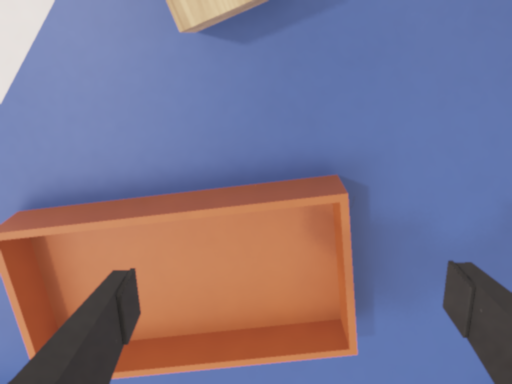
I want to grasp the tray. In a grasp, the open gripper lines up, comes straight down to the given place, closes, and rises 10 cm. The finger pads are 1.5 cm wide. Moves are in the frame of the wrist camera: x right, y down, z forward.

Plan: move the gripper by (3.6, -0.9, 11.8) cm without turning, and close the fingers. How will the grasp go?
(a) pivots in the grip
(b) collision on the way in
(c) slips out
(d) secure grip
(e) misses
d

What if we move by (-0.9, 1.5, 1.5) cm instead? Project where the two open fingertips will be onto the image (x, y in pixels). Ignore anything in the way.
(121, 327) and (395, 322)

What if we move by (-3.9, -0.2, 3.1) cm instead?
(49, 265) and (295, 260)

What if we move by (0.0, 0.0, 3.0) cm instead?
(160, 271) and (409, 266)

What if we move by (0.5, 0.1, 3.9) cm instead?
(180, 271) and (415, 266)

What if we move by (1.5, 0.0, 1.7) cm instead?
(199, 279) and (470, 273)

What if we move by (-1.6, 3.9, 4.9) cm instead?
(130, 362) and (351, 358)
